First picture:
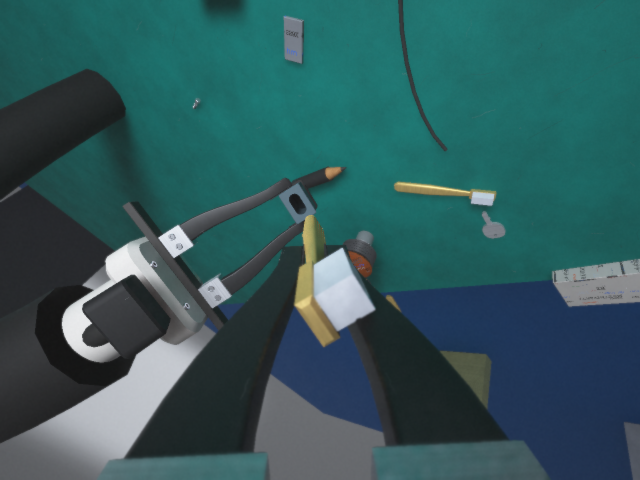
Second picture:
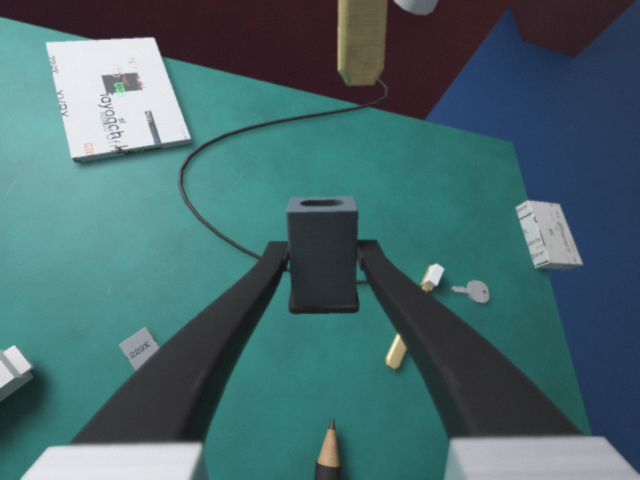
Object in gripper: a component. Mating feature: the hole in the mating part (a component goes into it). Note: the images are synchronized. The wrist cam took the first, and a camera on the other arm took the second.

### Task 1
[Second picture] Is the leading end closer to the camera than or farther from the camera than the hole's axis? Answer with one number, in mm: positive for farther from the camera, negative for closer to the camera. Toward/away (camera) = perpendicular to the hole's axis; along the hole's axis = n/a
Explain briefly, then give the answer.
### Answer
Leading end at (360, 84), hole at (322, 203)
Gap along the axis ≈ 35.9 mm
Pushed straight in, it lands at (357, 198)
Its miss has a component of 4.7 px farther from the camera
Scale that way ≈ 0.82 px/mm
Offset = 4.7 / 0.82 = 5.7 mm
=> 5.7
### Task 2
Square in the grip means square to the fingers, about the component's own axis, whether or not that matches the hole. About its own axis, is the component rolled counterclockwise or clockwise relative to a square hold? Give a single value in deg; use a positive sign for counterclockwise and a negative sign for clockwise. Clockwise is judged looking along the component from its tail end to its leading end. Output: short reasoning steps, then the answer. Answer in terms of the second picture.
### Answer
Across its leading end, its midline runs from (346, 85) to (373, 84)
Square in the fingers, that would run from (348, 85) to (372, 84)
So it's rolled about 31° counterclockwise
=> 31
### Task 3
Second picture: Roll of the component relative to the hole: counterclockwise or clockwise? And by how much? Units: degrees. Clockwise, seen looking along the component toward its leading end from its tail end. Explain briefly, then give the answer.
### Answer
Across its leading end, its midline runs from (346, 85) to (373, 84)
Matched to the hole, that would run from (346, 85) to (373, 84)
So it's rolled about 0°
=> 0°
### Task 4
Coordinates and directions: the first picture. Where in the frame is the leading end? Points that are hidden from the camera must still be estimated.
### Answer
(314, 225)
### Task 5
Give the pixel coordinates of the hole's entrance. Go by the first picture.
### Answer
(297, 204)
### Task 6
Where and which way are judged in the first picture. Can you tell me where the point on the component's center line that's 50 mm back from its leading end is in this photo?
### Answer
(315, 247)
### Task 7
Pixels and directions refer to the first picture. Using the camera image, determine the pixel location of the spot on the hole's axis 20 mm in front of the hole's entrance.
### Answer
(296, 207)
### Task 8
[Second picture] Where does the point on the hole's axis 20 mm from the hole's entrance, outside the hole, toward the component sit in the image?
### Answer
(321, 141)
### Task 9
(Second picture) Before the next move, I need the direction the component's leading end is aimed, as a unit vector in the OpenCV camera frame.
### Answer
[0.02, 0.92, 0.40]
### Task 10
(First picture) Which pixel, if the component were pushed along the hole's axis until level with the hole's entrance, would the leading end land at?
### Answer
(313, 215)
